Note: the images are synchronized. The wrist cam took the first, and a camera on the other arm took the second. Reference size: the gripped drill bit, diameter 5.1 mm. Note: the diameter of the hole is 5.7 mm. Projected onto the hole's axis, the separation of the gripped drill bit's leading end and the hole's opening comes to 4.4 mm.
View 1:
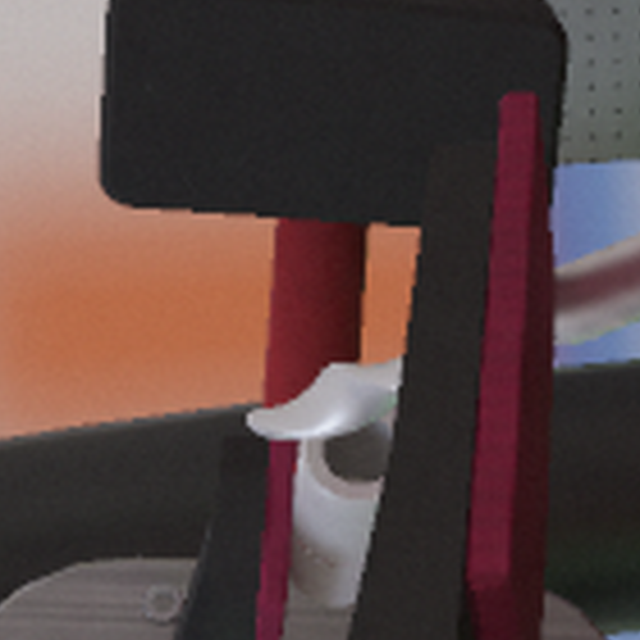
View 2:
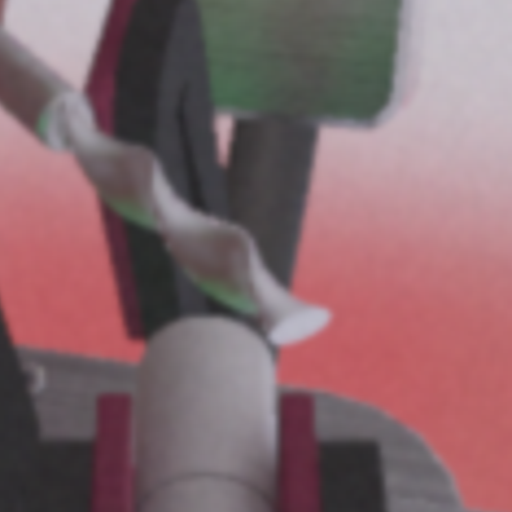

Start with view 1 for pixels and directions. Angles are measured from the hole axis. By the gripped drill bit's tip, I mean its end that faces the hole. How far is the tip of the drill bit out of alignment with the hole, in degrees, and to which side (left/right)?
33.2 degrees, left

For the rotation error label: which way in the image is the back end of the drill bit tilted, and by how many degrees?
Right, 33.2°

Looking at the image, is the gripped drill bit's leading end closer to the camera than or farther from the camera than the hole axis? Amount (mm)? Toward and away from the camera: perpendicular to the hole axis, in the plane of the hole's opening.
1 mm closer

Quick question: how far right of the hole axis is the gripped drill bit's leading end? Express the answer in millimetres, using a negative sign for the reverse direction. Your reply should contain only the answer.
-6
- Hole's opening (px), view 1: [360, 448]
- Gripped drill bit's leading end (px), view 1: [275, 424]
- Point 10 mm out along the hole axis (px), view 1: [370, 401]
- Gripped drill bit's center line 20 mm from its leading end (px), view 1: [449, 354]
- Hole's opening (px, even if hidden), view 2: [205, 366]
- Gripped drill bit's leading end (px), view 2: [300, 326]
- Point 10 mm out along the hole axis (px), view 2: [205, 275]
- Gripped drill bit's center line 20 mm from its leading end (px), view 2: [145, 191]
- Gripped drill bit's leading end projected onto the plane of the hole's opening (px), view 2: [302, 367]
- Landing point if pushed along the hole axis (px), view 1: [273, 444]
